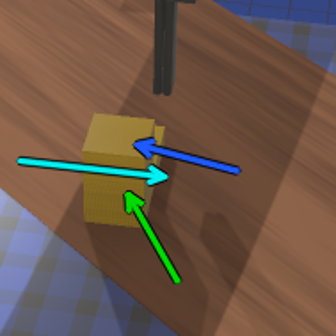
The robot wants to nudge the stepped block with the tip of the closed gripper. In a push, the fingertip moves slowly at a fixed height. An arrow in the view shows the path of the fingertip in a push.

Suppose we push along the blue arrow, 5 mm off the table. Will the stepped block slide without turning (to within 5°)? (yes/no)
no
